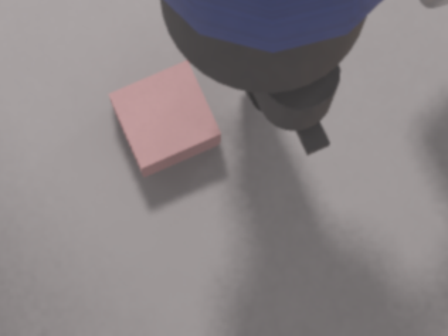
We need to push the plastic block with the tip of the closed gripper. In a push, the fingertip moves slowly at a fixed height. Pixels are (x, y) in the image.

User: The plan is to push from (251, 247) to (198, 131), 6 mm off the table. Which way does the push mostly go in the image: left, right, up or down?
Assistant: up

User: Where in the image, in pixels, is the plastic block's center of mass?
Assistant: (165, 119)

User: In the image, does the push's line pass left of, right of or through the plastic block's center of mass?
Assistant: Right of it

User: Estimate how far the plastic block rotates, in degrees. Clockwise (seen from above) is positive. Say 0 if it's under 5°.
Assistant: -22
